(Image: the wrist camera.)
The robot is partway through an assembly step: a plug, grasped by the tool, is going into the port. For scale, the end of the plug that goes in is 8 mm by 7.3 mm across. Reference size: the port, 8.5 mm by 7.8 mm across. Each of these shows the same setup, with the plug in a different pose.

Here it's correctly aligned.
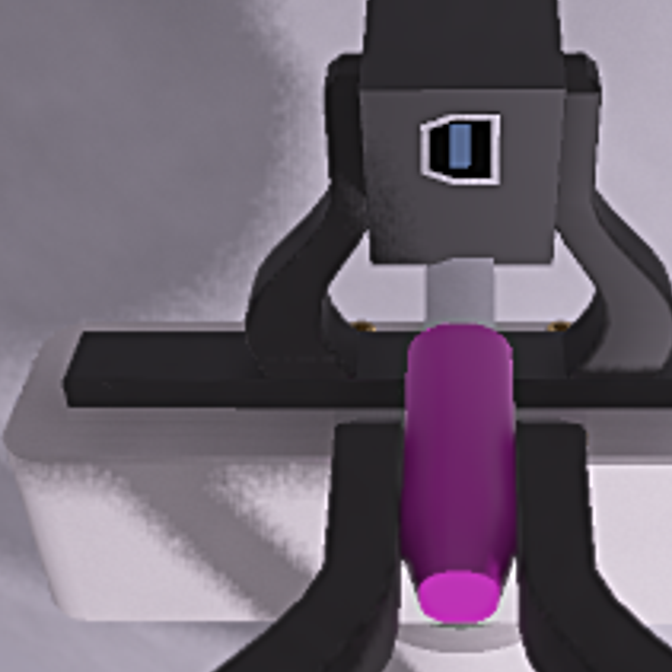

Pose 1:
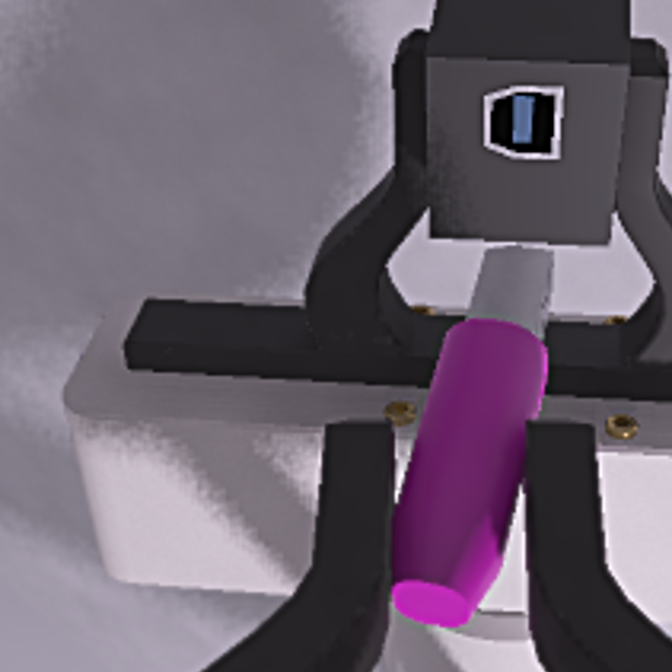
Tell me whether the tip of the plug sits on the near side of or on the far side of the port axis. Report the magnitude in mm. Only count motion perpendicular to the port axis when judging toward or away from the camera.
near side, 0.6 mm

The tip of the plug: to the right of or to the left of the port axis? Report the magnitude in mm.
right, 1.1 mm
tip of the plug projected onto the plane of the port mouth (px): (532, 119)
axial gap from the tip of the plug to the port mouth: 29.3 mm

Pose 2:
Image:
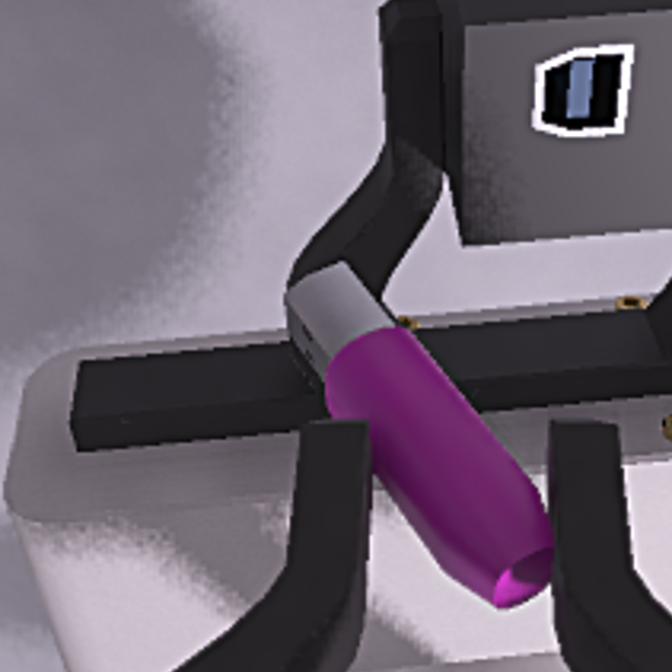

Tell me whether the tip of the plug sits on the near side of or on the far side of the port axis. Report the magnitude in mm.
far side, 14.5 mm

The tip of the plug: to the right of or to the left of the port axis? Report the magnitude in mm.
left, 31.2 mm
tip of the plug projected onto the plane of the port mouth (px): (311, 266)
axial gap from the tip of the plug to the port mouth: 5.4 mm
